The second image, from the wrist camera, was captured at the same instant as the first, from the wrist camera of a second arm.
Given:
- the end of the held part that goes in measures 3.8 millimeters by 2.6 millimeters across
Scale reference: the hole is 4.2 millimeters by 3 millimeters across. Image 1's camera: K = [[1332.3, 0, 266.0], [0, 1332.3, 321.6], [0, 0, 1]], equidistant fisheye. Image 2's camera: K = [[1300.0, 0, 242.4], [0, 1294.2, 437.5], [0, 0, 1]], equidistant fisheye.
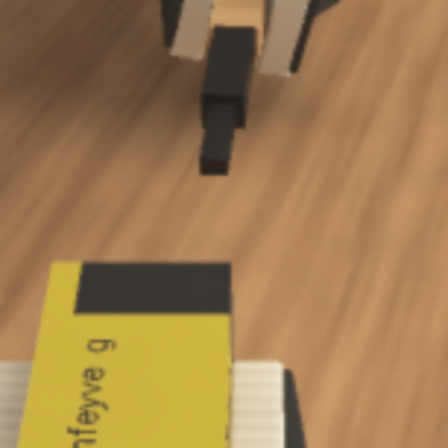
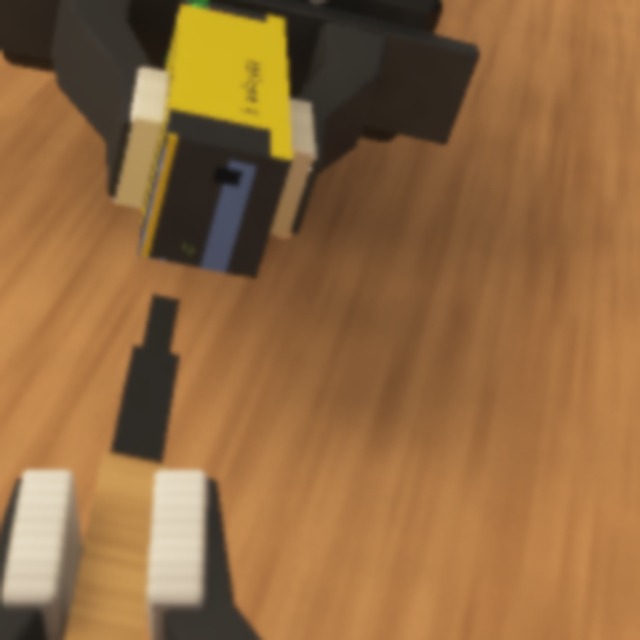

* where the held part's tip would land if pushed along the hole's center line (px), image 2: (174, 188)
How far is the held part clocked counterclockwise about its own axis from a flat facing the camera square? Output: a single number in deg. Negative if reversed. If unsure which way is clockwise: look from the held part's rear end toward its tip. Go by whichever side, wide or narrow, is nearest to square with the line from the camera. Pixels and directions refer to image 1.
-8.7
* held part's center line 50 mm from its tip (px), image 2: (114, 571)
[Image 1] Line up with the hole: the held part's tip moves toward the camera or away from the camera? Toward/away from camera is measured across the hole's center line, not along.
toward
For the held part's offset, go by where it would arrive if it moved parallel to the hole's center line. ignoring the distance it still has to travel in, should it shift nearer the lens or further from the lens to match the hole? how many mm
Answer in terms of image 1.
nearer the lens, 3.3 mm
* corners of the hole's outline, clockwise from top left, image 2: (216, 165), (243, 171), (238, 187), (212, 181)
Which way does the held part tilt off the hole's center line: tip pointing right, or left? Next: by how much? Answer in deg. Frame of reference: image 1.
left, 3.5°
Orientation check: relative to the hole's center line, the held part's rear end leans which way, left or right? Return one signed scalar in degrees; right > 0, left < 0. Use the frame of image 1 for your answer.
3.5
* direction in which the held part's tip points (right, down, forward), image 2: [0.06, -0.66, 0.75]
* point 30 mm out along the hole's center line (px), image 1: (154, 146)
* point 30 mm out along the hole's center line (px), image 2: (225, 286)
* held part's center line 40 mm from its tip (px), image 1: (237, 25)
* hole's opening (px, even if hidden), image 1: (137, 295)
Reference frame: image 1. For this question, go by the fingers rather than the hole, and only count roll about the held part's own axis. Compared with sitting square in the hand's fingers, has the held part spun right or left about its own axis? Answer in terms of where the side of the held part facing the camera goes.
left
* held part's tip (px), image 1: (213, 167)
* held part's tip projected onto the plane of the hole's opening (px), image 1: (205, 323)
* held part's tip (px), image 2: (164, 303)
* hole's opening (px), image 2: (227, 176)
